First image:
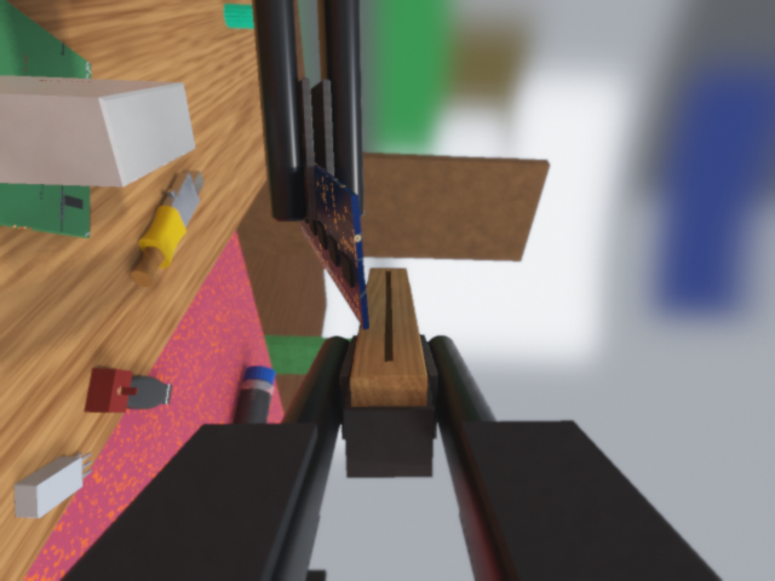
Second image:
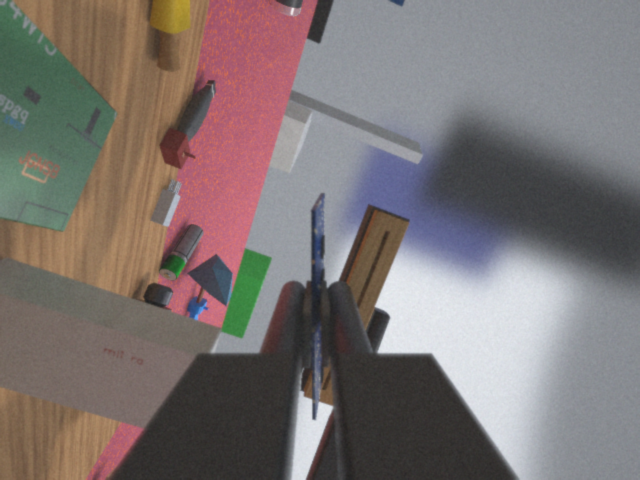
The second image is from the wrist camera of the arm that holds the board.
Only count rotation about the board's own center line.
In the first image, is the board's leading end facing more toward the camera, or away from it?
away
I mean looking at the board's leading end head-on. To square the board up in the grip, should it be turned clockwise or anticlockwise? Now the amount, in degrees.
0 degrees
